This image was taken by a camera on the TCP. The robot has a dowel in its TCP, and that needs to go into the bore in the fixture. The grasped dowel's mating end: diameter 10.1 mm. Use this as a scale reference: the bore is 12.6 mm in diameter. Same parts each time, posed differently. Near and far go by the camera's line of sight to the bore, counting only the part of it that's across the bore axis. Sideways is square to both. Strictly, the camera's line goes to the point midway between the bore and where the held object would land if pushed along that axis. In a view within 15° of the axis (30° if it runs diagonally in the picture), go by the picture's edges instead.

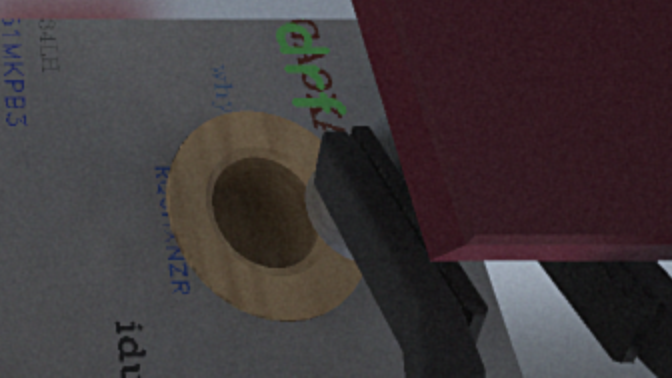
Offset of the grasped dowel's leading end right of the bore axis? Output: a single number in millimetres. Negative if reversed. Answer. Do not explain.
3.7

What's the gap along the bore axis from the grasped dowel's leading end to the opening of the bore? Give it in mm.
14.9 mm

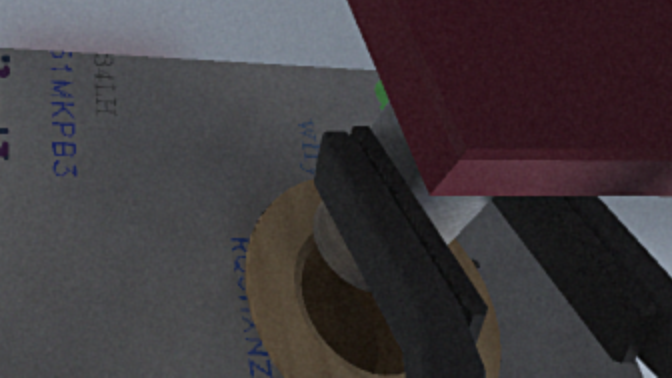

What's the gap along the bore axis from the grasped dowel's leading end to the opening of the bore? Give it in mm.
0.8 mm

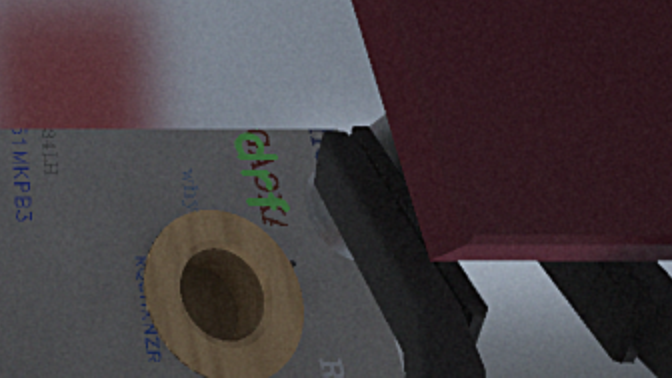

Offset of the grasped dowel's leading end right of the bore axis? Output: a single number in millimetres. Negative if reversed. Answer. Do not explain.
0.0

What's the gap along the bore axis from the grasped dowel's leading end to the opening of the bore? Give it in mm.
51.4 mm

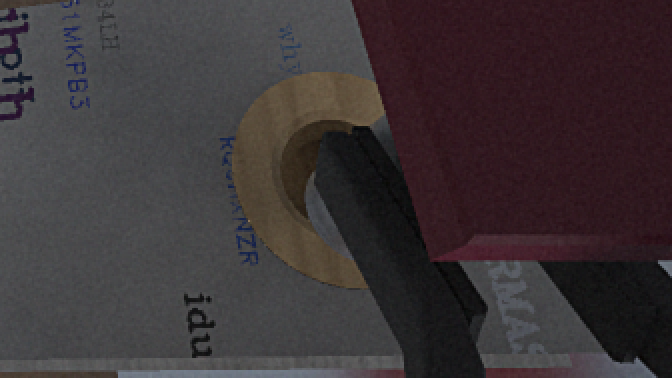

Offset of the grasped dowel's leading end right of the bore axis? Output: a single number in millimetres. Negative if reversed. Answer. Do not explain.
0.2

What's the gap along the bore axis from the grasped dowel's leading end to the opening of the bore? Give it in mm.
Unclear from nearly end-on: roughly 1 to 14 mm. A side view would settle it.

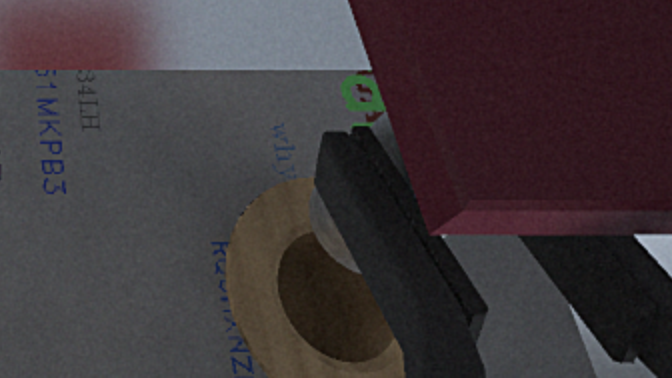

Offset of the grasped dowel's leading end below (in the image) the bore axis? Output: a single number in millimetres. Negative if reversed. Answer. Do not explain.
-4.7

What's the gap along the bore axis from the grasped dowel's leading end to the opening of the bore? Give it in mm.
7.6 mm

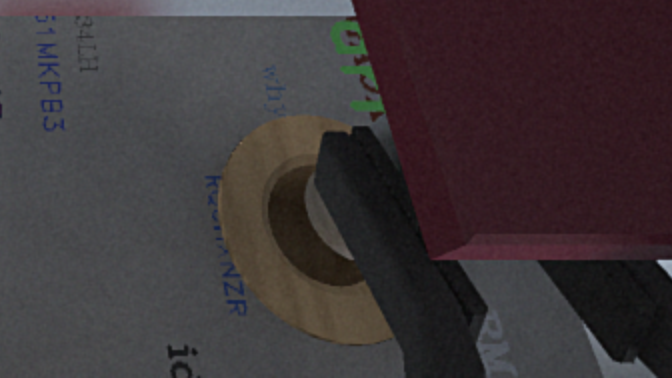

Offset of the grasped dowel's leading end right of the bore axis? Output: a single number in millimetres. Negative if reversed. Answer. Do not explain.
0.1

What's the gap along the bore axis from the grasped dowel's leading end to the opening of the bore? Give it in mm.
7.0 mm

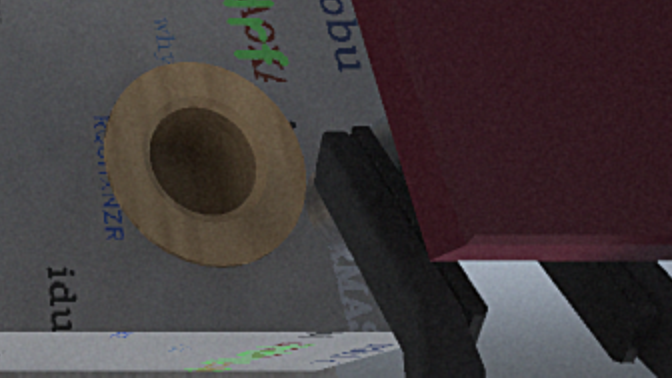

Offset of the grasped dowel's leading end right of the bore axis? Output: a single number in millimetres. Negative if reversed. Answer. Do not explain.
11.5

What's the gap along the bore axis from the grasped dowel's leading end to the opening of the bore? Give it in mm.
10.6 mm
